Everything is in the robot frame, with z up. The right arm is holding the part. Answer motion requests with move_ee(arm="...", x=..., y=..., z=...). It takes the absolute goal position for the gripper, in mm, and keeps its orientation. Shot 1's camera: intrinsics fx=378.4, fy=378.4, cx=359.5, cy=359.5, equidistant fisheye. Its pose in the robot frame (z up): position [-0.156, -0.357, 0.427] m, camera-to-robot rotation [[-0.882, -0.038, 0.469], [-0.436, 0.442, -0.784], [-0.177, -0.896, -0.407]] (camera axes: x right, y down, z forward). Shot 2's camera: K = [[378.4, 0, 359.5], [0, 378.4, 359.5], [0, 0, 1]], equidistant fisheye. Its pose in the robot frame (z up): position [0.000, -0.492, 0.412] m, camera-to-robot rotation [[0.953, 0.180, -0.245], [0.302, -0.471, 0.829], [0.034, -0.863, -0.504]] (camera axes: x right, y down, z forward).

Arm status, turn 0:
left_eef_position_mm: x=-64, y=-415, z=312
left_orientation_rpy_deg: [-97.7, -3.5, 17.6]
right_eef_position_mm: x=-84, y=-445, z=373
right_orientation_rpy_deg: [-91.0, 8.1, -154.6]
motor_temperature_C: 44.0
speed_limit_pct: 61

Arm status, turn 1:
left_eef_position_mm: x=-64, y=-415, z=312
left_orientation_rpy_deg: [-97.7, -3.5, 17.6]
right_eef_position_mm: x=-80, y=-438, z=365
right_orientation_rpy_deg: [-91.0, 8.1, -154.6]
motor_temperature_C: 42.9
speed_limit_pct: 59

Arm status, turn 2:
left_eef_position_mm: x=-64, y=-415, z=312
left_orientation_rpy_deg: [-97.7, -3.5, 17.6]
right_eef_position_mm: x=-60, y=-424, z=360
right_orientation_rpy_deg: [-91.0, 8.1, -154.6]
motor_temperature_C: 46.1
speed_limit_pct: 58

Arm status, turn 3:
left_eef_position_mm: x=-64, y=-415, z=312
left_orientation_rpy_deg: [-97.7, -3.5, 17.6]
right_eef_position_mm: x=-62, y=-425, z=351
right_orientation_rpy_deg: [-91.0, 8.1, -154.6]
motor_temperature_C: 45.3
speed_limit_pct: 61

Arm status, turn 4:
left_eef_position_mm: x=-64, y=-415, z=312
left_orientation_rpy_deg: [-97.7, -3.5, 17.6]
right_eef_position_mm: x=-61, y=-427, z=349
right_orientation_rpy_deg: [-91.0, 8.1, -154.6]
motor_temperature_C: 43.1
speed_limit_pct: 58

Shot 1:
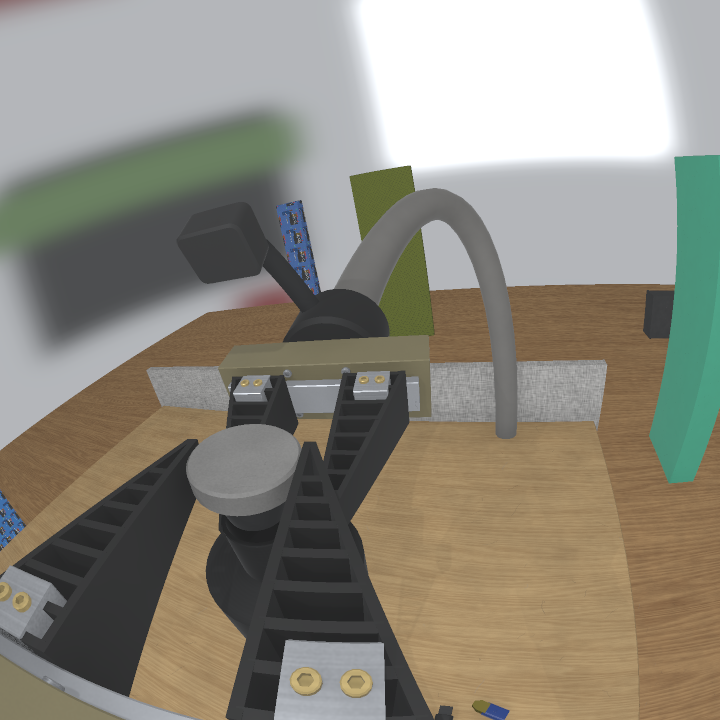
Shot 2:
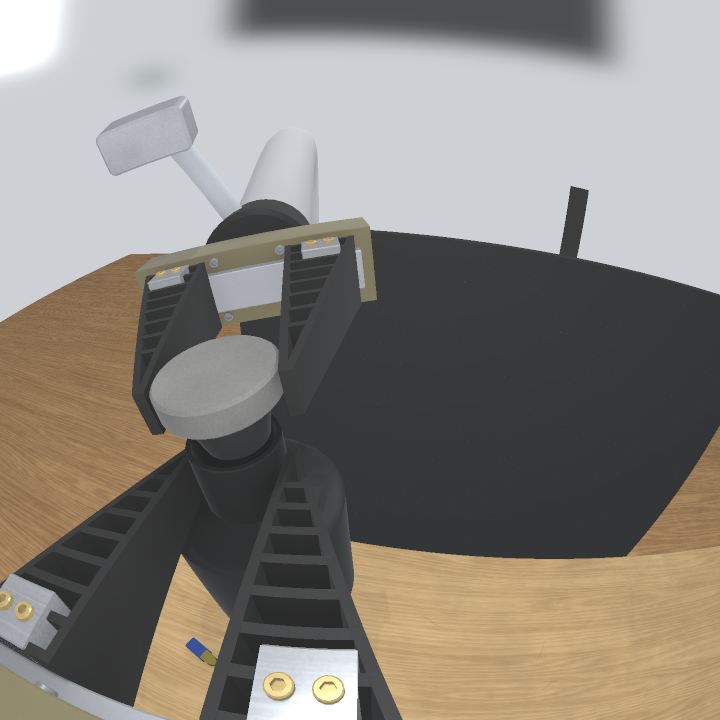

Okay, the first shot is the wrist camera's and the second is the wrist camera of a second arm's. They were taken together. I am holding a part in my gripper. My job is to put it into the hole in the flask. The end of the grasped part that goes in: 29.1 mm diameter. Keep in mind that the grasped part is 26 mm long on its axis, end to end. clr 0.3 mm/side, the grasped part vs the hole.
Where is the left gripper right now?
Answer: x=-64, y=-415, z=312

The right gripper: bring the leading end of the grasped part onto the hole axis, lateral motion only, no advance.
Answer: move_ee(arm="right", x=-63, y=-427, z=349)

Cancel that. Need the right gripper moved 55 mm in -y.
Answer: move_ee(arm="right", x=-61, y=-482, z=349)
